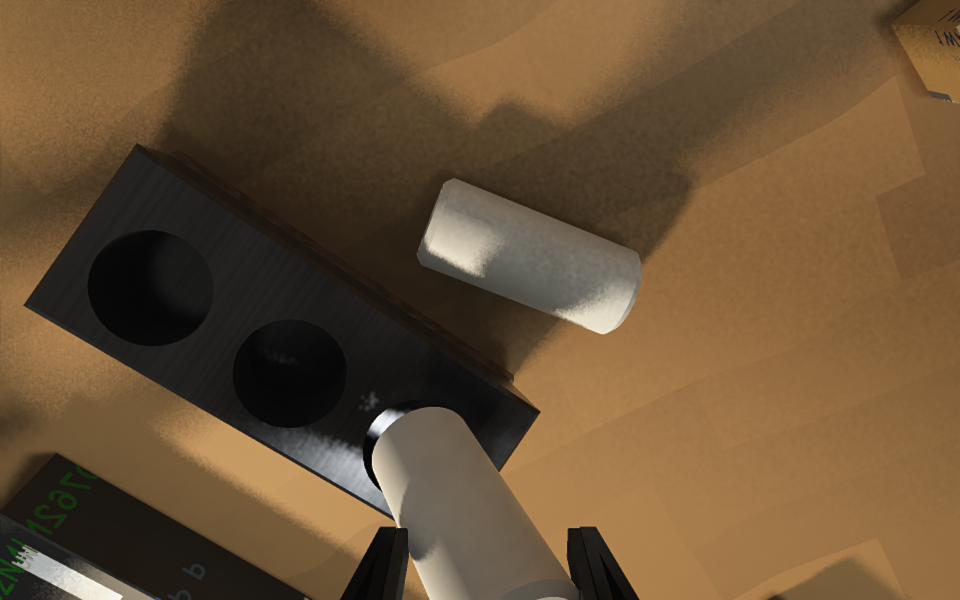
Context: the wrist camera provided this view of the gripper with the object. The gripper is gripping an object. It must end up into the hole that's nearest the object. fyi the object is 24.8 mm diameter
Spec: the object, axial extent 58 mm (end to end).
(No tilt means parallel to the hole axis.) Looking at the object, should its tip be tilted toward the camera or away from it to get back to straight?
away
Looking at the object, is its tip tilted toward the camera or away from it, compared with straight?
toward
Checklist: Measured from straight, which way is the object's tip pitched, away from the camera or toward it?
The tip is pitched 22° toward the camera.
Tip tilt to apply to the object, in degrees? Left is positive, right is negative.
-7°
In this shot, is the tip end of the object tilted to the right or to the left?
It's tilted to the left.
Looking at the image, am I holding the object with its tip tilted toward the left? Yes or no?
Yes
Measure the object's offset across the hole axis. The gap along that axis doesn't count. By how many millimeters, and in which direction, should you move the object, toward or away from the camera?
3 mm away from the camera
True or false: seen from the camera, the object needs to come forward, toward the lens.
False
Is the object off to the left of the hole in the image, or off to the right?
It's off to the right.
